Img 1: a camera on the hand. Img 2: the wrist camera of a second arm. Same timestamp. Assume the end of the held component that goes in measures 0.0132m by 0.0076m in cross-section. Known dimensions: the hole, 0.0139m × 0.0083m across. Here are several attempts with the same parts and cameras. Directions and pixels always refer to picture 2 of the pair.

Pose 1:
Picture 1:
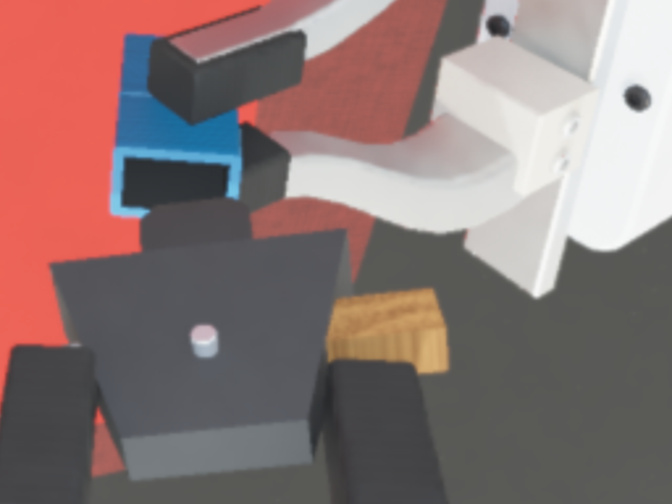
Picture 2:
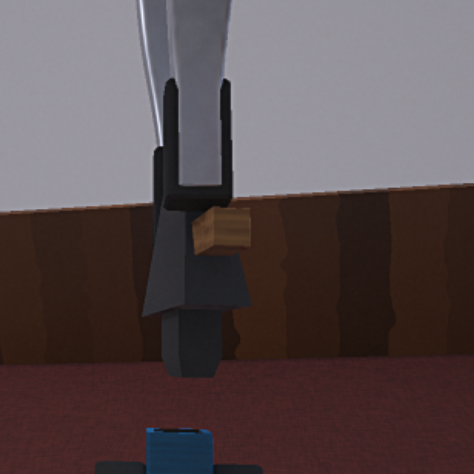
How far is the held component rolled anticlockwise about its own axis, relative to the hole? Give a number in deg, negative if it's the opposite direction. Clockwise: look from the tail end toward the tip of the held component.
+12

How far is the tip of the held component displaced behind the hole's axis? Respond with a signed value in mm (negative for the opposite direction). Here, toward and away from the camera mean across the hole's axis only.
-2.4

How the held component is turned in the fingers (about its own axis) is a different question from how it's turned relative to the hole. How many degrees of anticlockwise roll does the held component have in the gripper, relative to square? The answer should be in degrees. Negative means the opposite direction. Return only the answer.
+9

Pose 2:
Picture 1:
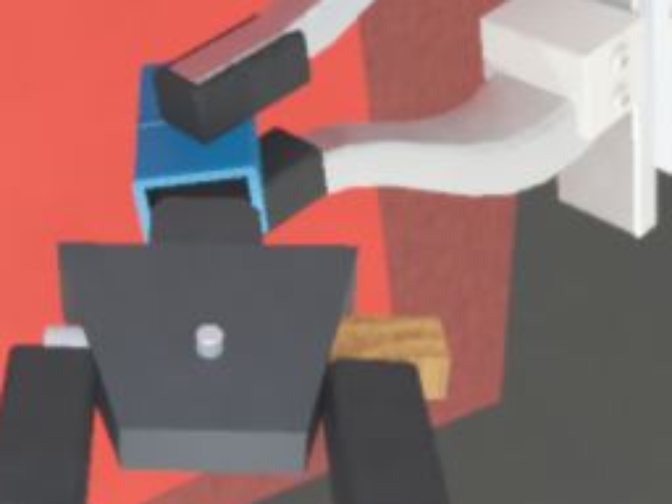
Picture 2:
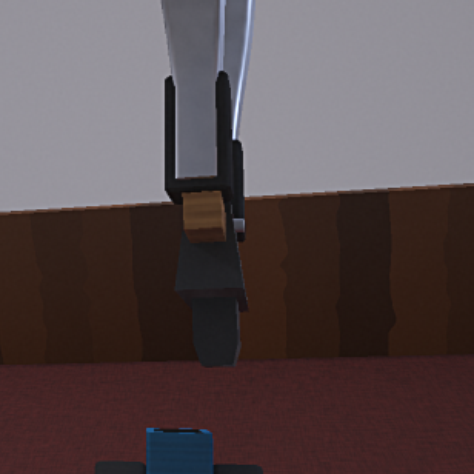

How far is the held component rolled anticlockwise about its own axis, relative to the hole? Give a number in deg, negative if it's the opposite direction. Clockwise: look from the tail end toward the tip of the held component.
-9

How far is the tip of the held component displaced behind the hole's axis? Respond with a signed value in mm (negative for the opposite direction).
-1.0

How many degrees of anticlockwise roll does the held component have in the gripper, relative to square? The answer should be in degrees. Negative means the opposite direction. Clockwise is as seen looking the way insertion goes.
+2

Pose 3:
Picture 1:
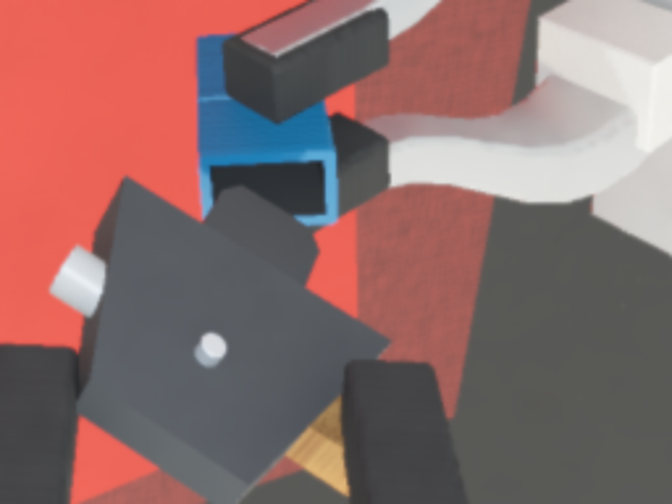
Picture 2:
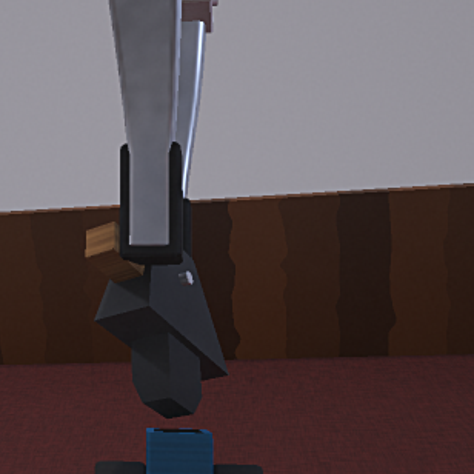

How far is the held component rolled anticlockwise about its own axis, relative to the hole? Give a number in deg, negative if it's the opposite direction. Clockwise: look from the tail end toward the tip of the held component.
-28

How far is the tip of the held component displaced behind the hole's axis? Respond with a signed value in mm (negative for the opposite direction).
+0.4

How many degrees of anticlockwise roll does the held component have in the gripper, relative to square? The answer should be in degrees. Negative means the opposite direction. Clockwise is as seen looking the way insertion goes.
-22

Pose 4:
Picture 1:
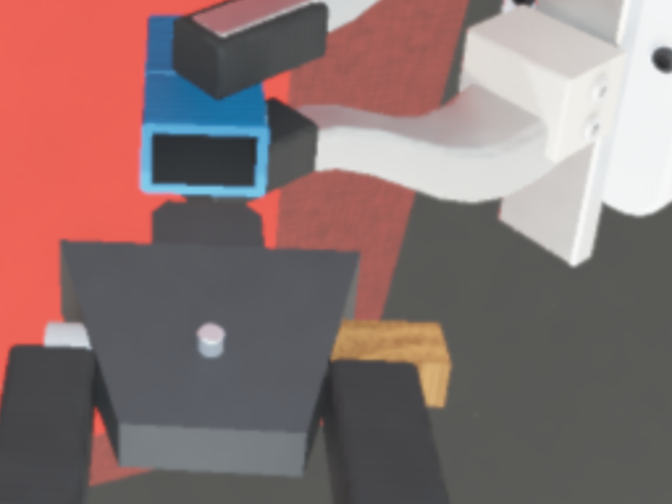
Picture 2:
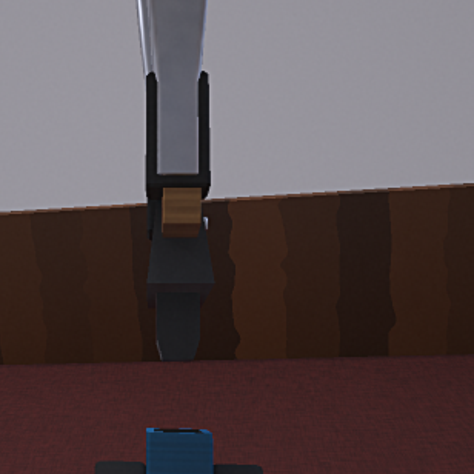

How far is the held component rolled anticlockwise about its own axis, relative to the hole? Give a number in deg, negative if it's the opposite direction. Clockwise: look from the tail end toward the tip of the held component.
0

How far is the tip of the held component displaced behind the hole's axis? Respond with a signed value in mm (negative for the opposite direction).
0.0

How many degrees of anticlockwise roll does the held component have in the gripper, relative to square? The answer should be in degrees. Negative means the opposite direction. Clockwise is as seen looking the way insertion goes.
0
